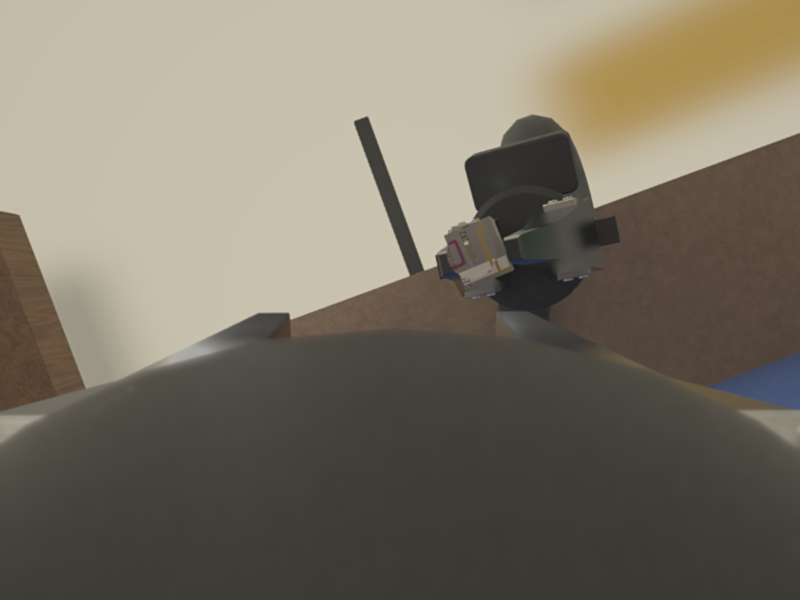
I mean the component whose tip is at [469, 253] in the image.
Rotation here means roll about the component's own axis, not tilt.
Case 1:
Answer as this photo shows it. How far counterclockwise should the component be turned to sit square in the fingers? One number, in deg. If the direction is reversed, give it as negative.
-11
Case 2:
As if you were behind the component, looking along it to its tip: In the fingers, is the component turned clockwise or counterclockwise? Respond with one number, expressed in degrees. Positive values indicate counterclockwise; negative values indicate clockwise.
-11
